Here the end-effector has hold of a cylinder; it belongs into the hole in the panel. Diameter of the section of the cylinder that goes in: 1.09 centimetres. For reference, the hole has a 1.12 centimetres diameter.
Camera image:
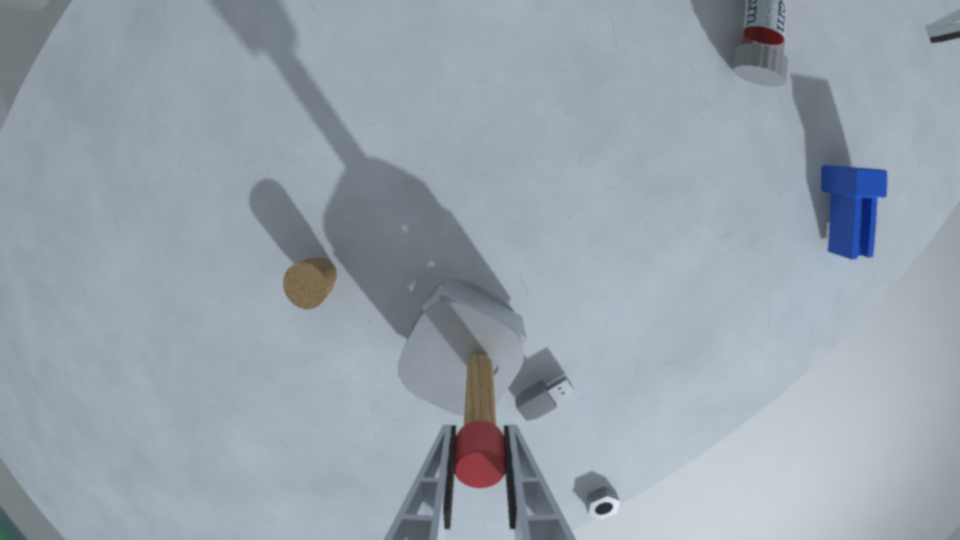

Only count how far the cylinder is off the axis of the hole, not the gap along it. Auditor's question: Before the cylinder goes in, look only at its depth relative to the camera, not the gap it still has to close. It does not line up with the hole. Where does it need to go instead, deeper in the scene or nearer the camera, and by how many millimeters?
Deeper in the scene, 1.5 mm
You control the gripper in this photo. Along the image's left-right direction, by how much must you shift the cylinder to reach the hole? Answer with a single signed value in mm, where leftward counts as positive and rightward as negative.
-2.3 mm
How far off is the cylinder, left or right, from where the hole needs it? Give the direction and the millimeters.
2.3 mm left
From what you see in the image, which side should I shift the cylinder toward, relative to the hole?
The right
